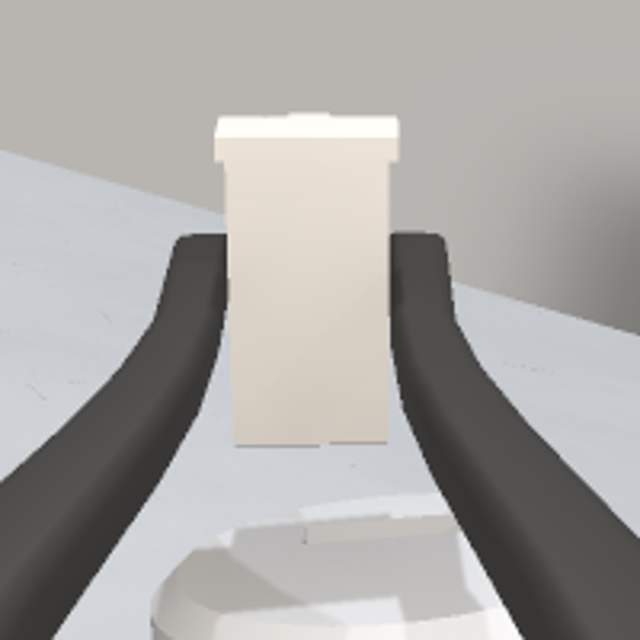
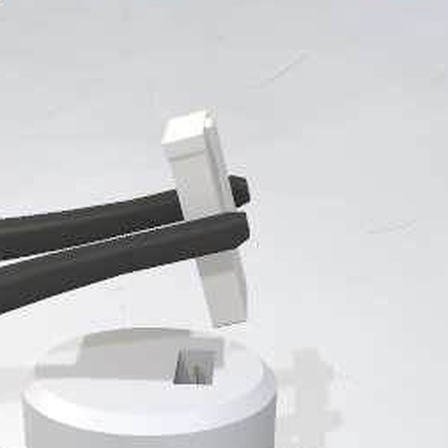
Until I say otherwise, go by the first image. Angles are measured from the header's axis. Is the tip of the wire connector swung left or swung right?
It's swung left.
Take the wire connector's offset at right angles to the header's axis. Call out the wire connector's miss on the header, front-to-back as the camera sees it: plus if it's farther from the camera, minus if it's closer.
+5 mm
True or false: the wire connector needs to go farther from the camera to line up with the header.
False
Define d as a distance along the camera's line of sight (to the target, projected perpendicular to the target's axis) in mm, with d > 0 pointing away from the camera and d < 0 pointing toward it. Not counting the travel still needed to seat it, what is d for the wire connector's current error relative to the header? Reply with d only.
5
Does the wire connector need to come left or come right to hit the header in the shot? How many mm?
Right, 6 mm
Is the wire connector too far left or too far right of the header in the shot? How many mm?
Left, 6 mm
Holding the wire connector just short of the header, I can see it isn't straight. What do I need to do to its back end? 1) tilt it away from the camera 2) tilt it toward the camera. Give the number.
1
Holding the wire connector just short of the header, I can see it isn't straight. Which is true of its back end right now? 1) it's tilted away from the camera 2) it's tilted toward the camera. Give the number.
2
